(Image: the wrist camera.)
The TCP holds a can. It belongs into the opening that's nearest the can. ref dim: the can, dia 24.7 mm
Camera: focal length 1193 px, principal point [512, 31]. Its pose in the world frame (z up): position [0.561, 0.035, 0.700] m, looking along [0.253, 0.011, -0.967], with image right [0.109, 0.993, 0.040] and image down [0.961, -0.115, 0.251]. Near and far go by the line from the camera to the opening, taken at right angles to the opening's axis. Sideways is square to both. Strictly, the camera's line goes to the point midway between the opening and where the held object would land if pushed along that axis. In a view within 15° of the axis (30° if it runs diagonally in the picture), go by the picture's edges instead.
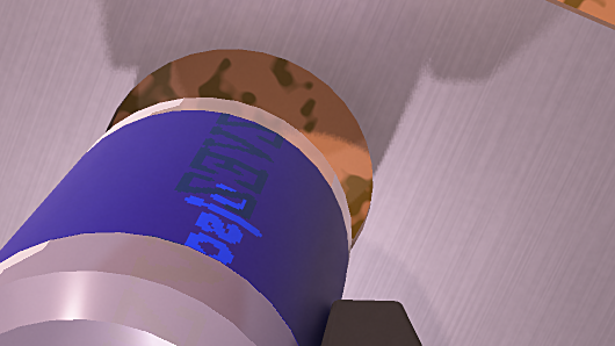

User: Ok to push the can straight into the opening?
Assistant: Yes. It's lined up and straight, so push it straight in.
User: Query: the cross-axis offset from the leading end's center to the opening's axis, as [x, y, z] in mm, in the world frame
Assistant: [0.3, -0.1, 0.0]
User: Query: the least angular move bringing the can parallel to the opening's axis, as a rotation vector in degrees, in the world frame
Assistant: [0, 0, 0]
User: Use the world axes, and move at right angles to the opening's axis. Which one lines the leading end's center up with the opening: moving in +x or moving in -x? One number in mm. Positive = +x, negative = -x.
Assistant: +0.3
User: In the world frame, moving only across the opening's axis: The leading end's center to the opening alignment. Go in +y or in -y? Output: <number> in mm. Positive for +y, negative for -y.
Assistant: -0.1
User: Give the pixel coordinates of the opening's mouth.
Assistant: [236, 179]
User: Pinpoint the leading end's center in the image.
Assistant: [213, 223]
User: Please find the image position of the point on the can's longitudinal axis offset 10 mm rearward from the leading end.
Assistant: [188, 274]
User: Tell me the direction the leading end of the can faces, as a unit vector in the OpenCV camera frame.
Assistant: [-0.04, -0.25, 0.97]
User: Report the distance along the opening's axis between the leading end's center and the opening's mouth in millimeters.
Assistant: 11.3 mm
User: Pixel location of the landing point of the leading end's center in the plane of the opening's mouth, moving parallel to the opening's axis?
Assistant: [237, 176]
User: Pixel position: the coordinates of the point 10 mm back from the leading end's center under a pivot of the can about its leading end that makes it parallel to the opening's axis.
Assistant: [188, 274]
